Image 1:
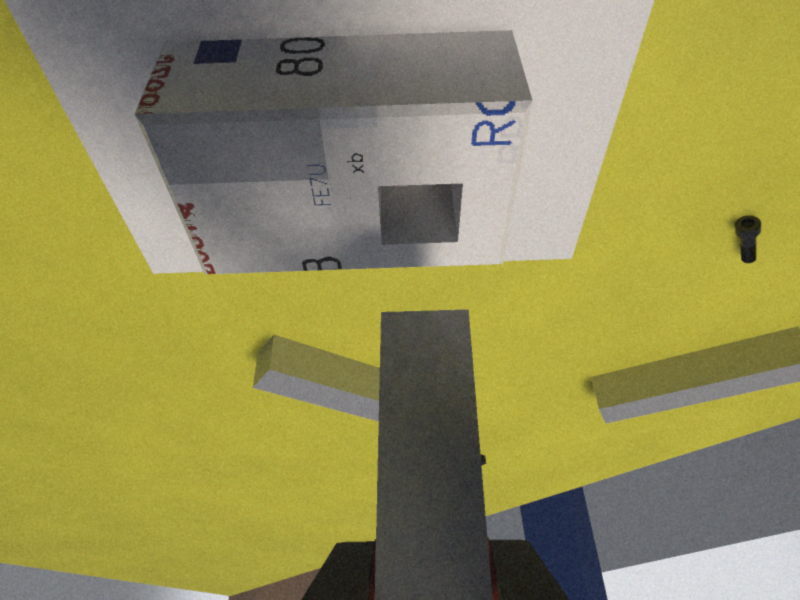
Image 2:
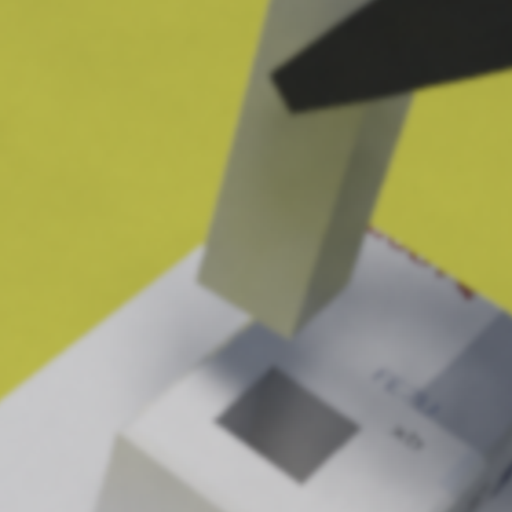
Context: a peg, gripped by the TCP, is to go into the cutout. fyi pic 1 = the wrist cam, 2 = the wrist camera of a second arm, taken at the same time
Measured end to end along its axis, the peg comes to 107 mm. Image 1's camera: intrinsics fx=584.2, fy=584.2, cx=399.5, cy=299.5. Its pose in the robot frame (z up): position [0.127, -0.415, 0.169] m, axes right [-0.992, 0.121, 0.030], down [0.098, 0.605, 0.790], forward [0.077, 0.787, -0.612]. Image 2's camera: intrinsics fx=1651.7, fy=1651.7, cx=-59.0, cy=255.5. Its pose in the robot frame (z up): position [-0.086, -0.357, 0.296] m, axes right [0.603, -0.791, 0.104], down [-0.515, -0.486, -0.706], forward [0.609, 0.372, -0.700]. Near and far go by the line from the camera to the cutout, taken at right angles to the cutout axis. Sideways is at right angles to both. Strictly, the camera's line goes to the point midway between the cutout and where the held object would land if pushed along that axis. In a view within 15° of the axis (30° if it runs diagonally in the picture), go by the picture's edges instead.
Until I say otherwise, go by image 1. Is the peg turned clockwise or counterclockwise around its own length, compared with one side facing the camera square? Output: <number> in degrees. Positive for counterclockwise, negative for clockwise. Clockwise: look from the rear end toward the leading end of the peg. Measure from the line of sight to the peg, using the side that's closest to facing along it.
0

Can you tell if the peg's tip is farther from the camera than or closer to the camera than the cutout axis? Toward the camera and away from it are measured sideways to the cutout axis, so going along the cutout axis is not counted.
farther

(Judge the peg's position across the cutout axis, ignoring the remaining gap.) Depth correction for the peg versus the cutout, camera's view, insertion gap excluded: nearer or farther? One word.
nearer

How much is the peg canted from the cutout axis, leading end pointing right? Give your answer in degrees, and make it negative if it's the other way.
2

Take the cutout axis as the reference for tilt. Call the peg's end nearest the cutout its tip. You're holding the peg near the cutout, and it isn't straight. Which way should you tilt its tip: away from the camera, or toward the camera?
away

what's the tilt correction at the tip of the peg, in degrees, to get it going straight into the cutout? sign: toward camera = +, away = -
-3°

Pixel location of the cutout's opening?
(420, 215)

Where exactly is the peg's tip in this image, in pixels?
(425, 333)

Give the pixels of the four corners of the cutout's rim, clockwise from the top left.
(377, 186), (463, 183), (458, 242), (381, 244)

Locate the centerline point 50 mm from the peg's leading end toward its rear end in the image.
(431, 546)

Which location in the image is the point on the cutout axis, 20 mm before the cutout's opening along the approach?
(424, 273)

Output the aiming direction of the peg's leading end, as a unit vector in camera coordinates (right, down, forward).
[0.00, -0.82, 0.58]

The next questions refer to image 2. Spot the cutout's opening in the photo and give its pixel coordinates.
(287, 424)

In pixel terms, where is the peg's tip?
(271, 284)

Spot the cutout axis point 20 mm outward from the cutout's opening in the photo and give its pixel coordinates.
(314, 355)

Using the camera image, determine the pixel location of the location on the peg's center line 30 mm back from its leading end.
(311, 156)

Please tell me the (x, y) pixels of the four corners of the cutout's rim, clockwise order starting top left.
(211, 421), (273, 365), (362, 427), (301, 487)

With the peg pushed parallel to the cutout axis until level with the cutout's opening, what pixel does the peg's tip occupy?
(235, 387)

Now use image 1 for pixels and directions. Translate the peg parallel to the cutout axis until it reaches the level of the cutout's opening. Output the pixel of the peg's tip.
(419, 248)

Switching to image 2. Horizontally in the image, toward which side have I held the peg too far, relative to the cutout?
The left.
